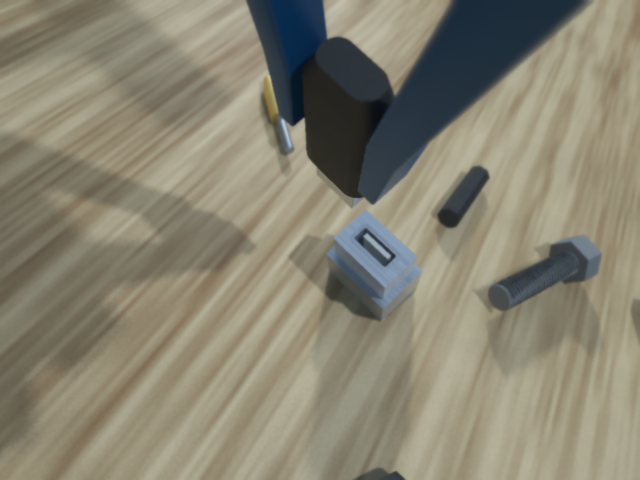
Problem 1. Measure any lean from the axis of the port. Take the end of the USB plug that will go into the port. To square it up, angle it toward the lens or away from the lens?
Toward the lens
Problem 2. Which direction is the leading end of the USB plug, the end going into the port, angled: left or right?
left
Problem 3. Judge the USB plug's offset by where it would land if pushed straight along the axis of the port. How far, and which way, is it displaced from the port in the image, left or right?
8.8 mm left
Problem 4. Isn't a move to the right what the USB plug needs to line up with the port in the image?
Yes
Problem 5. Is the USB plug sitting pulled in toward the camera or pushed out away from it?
Pushed out away from the camera, 3.9 mm.
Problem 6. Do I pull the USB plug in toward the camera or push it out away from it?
Pull it in toward the camera, 3.9 mm.
